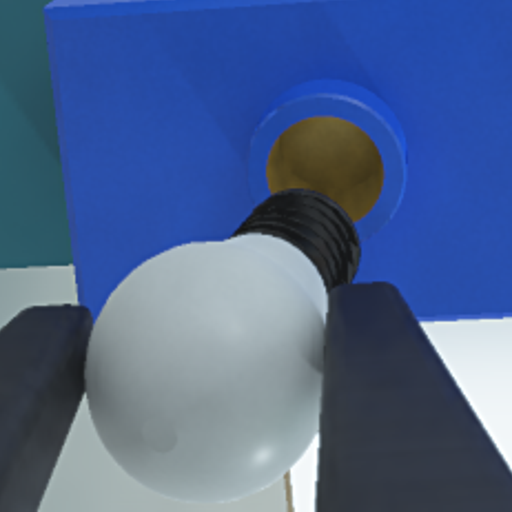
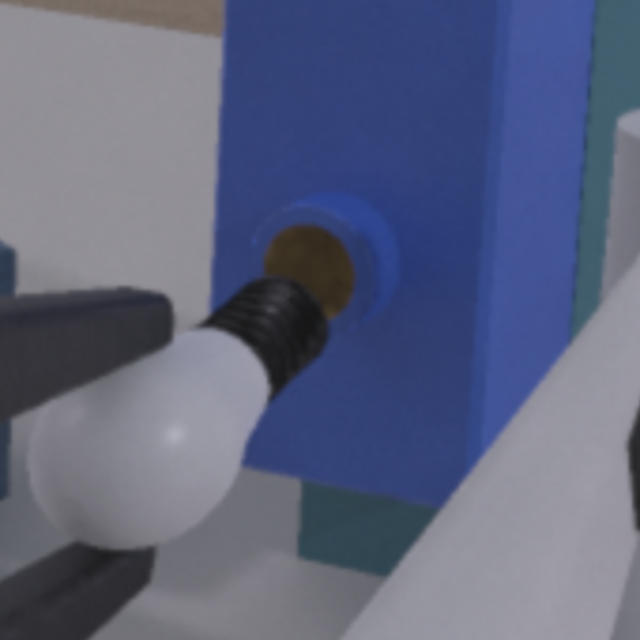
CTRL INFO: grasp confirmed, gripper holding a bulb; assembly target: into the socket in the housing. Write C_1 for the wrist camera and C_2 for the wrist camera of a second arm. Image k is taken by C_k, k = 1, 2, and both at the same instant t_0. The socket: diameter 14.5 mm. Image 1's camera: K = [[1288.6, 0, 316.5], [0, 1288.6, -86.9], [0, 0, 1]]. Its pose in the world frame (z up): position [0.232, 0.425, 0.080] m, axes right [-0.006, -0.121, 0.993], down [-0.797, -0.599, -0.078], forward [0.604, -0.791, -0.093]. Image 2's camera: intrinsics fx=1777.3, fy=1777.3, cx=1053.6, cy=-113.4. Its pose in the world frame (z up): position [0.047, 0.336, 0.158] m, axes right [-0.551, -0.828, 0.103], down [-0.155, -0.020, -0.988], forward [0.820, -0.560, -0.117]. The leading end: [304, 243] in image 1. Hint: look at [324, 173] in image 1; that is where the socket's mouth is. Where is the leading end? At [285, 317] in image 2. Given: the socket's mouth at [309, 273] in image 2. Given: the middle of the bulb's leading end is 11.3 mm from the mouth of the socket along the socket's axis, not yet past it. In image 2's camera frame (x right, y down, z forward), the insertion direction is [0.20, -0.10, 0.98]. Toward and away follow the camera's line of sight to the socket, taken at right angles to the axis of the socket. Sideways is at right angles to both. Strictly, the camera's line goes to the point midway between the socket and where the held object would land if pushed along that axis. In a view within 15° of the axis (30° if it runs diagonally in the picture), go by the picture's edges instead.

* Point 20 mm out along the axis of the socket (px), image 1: [310, 236]
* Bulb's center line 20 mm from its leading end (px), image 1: [243, 324]
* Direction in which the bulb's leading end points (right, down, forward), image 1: [0.30, -0.16, 0.94]
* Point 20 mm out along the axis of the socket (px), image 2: [215, 320]
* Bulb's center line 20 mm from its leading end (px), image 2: [187, 404]
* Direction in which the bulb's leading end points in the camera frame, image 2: [0.21, -0.31, 0.93]
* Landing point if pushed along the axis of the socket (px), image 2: [335, 290]
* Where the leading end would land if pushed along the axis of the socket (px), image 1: [313, 207]
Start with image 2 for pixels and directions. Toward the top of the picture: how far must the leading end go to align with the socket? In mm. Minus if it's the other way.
4
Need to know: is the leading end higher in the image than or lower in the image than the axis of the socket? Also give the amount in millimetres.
Lower, 4 mm
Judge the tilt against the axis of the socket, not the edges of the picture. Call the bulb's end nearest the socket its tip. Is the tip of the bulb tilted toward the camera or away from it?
toward
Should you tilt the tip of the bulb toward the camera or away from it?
away
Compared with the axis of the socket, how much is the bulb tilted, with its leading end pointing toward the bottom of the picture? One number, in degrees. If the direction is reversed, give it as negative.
-10.9
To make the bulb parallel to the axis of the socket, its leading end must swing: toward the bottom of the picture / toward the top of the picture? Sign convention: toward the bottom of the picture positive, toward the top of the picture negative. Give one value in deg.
10.9
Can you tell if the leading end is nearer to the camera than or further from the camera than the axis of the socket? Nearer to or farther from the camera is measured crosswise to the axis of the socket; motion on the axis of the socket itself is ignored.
Nearer
